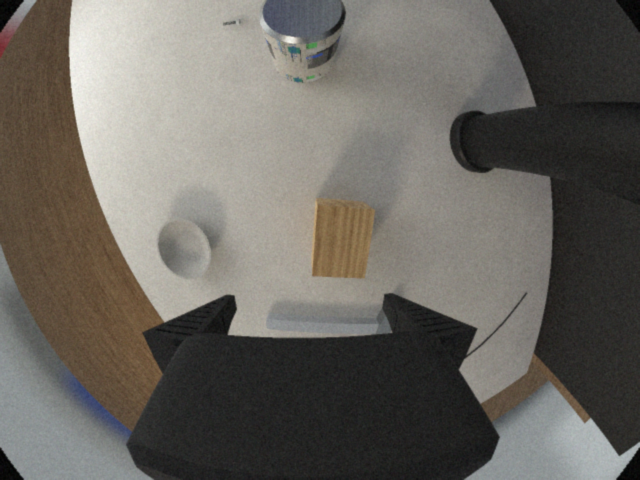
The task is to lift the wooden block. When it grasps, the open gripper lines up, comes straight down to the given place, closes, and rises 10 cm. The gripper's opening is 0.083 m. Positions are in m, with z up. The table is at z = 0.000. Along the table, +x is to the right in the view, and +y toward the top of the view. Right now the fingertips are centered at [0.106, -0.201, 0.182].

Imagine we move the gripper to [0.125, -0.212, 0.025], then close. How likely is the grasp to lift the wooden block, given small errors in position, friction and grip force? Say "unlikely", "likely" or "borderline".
unlikely

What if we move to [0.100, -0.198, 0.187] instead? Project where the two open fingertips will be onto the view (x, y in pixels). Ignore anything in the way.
[221, 302] and [374, 302]

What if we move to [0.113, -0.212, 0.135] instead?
[263, 281] and [372, 280]
